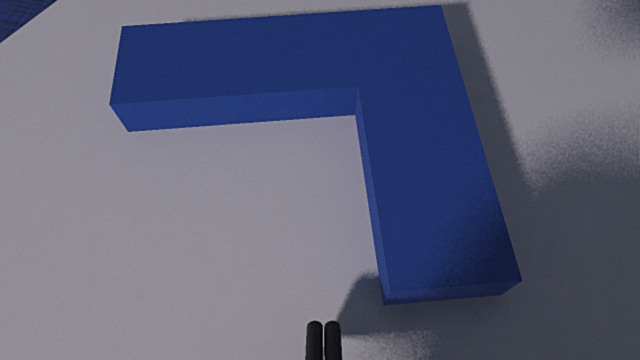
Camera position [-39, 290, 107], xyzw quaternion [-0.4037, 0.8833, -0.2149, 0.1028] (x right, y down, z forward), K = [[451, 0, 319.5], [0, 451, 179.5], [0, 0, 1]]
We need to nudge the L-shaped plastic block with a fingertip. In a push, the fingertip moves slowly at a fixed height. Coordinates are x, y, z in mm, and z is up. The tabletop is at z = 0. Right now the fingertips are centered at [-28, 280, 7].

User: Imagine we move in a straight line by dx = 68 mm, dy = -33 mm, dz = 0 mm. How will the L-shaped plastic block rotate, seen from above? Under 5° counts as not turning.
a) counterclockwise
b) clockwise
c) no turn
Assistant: b

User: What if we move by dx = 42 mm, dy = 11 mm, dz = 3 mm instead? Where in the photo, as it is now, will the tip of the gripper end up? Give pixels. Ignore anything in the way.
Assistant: [168, 222]

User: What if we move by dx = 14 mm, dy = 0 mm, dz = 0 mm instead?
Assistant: [282, 283]
